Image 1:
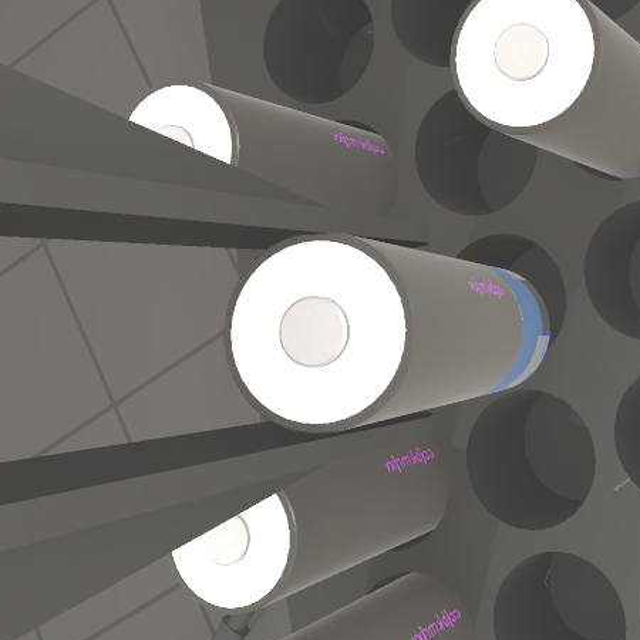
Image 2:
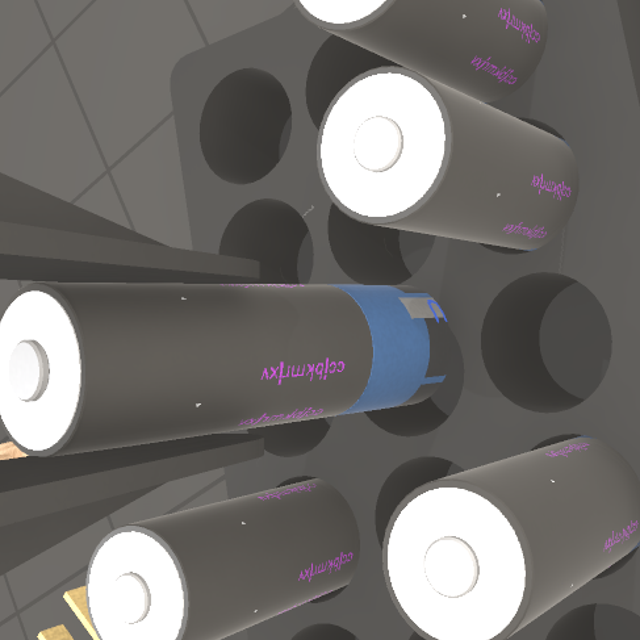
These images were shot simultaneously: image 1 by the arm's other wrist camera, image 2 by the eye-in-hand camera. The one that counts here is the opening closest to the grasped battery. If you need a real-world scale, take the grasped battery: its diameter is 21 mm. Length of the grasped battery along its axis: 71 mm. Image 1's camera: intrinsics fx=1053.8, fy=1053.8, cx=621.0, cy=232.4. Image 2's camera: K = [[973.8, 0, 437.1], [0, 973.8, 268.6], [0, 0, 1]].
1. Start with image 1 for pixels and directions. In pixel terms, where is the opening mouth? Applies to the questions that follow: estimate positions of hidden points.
(502, 301)
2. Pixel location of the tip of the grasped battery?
(489, 329)
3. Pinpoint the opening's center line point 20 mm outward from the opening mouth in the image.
(450, 301)
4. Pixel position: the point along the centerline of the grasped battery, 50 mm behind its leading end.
(385, 330)
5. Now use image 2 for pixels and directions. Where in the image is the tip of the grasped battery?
(405, 344)
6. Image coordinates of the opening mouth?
(405, 370)
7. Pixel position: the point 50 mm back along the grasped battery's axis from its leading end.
(172, 360)
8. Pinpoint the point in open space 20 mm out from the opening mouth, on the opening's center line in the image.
(343, 376)
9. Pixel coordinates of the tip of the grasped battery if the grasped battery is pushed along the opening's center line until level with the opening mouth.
(411, 344)
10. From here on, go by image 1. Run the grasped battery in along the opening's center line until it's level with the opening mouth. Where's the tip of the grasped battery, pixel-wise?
(495, 329)
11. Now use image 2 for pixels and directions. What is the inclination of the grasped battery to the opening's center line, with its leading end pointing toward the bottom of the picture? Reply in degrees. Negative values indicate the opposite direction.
-1
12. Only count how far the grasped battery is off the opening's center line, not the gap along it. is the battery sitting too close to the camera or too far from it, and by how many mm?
too close to the camera, 1.5 mm
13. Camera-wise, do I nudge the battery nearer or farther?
farther
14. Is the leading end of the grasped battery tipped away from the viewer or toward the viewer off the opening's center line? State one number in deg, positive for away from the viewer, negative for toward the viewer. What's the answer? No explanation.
-9
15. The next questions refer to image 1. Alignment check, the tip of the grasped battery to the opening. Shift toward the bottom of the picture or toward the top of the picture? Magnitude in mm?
up, 4.7 mm
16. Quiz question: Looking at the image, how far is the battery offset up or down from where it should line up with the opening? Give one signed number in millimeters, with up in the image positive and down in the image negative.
-4.7 mm
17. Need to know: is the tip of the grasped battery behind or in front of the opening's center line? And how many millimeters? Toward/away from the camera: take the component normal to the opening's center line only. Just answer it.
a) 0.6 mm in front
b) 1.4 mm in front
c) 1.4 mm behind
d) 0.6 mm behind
c
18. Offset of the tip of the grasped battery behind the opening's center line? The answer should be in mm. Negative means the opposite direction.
1.4
